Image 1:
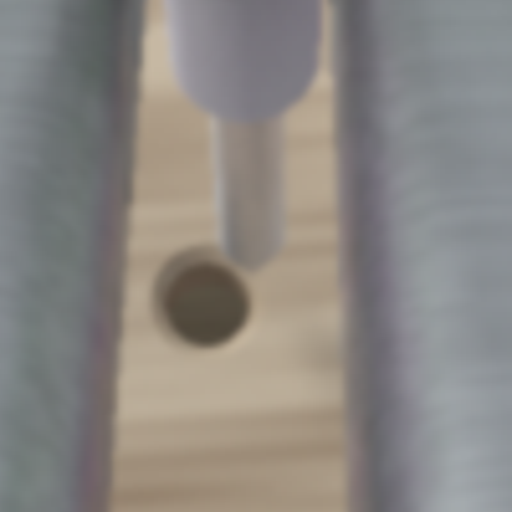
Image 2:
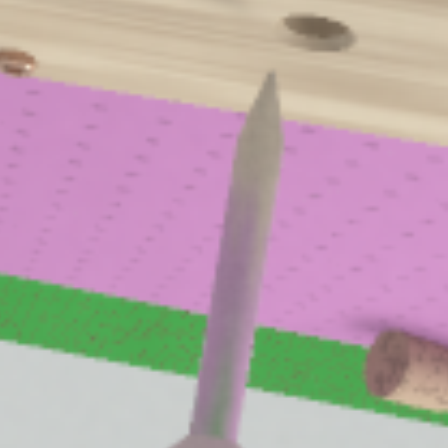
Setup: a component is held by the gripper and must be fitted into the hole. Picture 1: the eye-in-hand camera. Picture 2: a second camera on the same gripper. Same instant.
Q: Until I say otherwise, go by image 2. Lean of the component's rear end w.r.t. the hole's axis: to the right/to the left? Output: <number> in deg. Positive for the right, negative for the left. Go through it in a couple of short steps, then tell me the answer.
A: Tip at (272, 71)
30 mm back along its center line: (221, 383)
If it were straight, that would be at (221, 383)
The difference has a component of 0.0 px to the left
At about 10.79 px/mm, that's 0.0 / 10.79 = 0.0 mm
Its rear end leans asin(0.0 / 30) = 0° that way
Final answer: 0
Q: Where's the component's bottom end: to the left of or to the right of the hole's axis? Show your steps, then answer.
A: Tip at (272, 71), hole at (313, 34)
Gap along the axis ≈ 4.0 mm
Pushed straight in, it lands at (278, 31)
Its miss has a component of 34.9 px to the left
Scale that way ≈ 10.63 px/mm
Offset = 34.9 / 10.63 = 3.3 mm
Final answer: left
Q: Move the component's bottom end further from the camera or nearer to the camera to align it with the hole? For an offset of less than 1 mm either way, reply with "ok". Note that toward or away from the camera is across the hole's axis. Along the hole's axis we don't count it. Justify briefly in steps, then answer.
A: Image 2: tip at (272, 71), hole at (313, 34)
Image 1: tip at (252, 269), hole at (207, 300)
Let g be the gap along the axis, d the offset away from image 2's camera, and s the offset to the right in image 2
s ≈ -3.3 mm
In image 2 it looks 3.8 mm out along the axis: 0.92 g + 0.39 d = 3.8
In image 1 it looks 1.8 mm out along the axis: 0.32 g + 0.95 d - 0.02 s = 1.8
Solving: g = 3.9 mm, d = 0.5 mm
Final answer: ok
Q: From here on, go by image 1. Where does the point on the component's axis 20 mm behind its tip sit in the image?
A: (248, 161)
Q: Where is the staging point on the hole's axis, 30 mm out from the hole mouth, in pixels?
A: (195, 137)
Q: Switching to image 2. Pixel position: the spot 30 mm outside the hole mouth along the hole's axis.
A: (263, 346)
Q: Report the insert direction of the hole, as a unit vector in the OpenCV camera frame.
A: [0.16, -0.98, 0.07]
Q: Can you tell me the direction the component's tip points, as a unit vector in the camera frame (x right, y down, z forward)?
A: [0.16, -0.98, 0.07]
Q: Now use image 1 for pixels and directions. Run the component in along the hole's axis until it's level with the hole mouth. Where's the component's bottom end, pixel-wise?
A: (252, 288)
